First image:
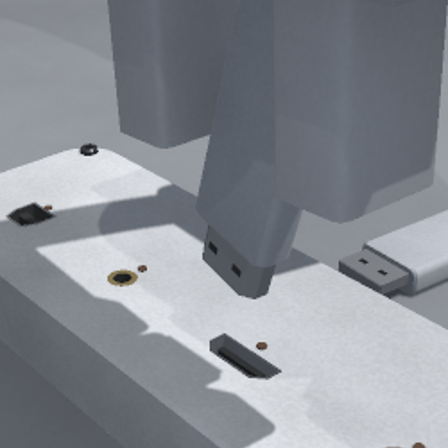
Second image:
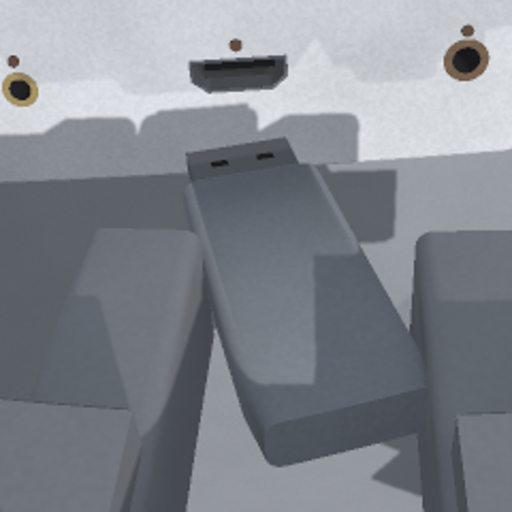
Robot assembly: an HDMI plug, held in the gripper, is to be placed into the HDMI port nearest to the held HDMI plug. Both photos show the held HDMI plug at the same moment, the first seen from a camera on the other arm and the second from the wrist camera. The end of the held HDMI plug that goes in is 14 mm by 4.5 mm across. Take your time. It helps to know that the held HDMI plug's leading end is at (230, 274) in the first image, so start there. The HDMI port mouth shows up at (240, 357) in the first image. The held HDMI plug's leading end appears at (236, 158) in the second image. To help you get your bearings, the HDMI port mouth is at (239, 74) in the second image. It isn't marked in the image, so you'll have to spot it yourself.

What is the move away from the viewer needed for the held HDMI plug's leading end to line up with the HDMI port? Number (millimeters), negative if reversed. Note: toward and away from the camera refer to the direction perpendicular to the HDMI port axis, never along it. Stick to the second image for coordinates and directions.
-3

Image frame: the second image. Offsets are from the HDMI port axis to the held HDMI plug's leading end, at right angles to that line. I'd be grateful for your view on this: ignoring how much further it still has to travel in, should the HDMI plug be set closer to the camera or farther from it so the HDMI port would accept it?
closer

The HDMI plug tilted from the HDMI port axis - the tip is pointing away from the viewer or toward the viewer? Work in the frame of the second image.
away

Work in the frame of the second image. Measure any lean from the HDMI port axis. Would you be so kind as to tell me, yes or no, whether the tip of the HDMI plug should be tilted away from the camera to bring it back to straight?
No

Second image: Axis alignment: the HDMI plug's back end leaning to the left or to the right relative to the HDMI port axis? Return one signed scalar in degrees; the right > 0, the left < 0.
14

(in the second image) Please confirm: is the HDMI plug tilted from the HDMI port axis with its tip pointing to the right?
no
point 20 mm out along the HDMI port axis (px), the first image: (243, 262)
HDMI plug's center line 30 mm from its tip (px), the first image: (268, 123)
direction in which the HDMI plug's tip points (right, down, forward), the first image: [-0.11, 0.70, 0.70]
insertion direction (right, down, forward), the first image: [0.04, 0.82, 0.56]
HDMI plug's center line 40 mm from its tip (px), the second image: (320, 357)
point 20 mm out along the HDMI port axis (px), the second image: (233, 142)
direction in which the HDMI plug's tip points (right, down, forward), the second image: [-0.31, -0.44, 0.85]
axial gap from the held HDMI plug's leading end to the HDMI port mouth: 19 mm
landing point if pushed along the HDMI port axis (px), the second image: (241, 92)
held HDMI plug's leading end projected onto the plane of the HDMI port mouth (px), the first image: (228, 364)
